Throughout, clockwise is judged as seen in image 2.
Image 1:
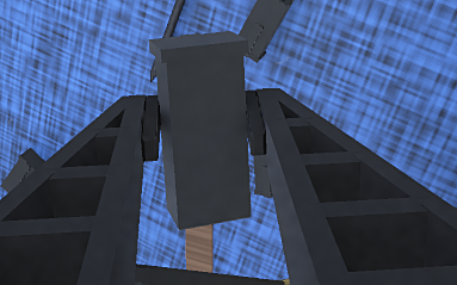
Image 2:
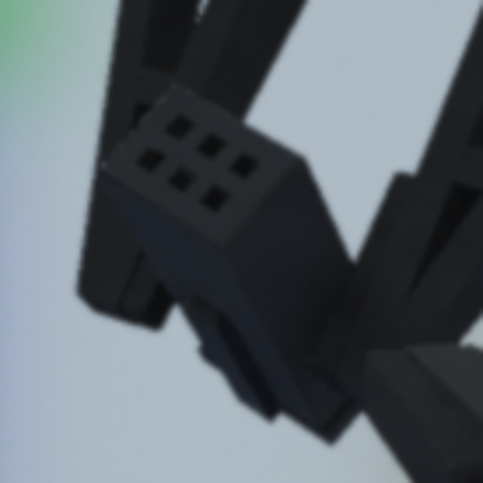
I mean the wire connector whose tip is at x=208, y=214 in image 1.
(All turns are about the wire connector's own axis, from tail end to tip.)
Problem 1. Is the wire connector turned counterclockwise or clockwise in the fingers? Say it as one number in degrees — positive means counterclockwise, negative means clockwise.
-14
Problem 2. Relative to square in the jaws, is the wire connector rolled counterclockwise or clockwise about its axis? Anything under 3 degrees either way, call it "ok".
clockwise
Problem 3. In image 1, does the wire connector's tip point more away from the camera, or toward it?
away
